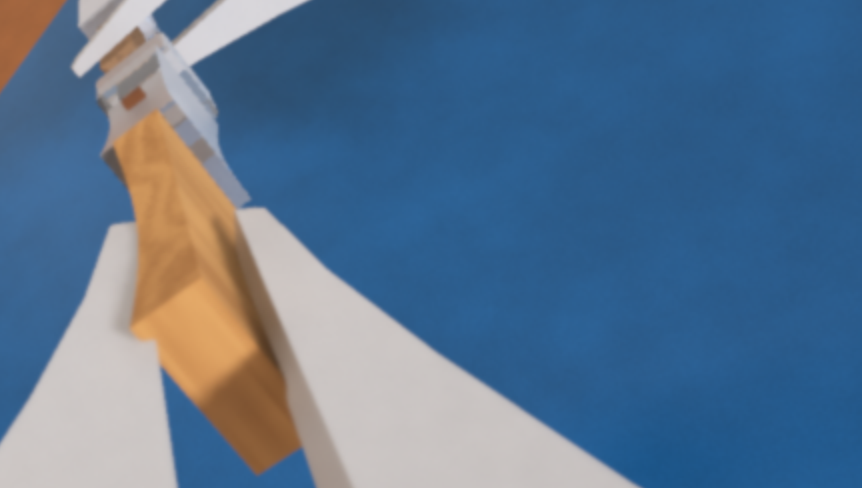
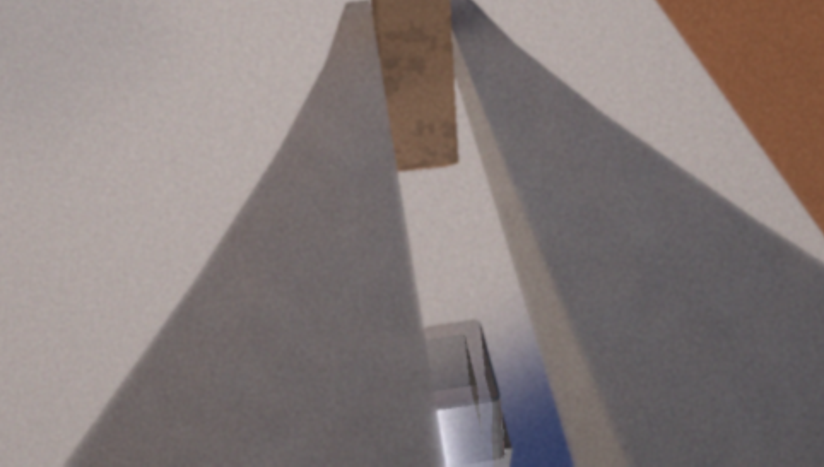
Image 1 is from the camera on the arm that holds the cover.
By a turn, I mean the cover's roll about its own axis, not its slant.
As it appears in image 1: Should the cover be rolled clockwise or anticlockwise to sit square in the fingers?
Clockwise

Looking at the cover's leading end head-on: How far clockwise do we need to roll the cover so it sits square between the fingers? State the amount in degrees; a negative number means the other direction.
-31.5
